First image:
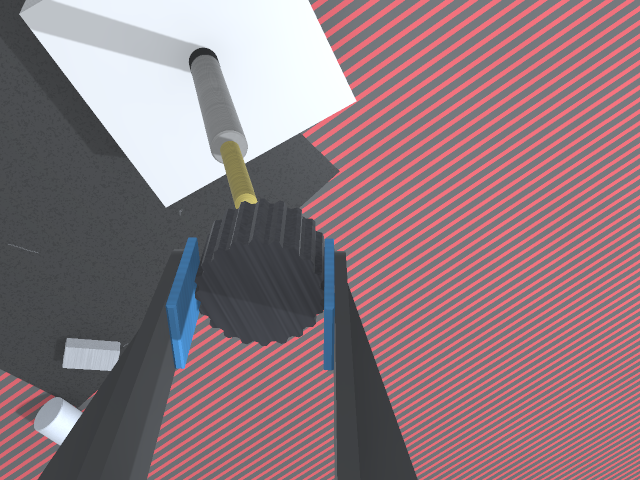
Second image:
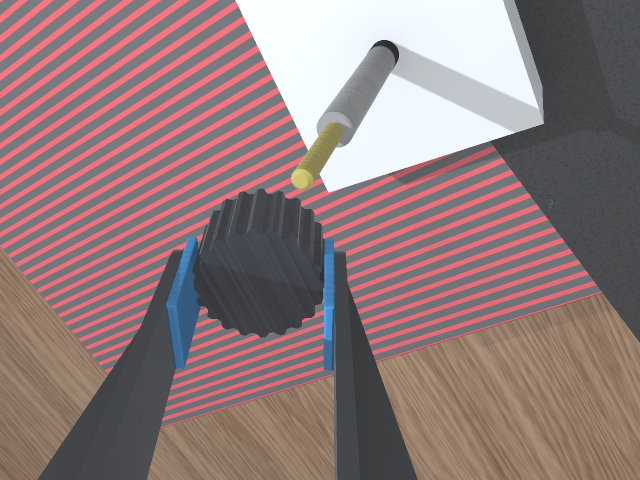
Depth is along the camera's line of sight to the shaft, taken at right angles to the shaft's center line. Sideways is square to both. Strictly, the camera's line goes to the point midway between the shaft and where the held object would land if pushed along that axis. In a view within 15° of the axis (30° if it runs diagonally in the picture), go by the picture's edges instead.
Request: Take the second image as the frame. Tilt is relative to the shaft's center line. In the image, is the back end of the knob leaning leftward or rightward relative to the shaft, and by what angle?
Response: Rightward, 12.8°
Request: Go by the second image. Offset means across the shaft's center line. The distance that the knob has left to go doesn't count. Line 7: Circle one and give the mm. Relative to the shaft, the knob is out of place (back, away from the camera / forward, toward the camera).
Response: Back, away from the camera, 3 mm
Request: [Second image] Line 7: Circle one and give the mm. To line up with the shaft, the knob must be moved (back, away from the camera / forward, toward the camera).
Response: Forward, toward the camera, 3 mm
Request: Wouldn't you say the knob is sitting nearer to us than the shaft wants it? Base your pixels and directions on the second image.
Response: No
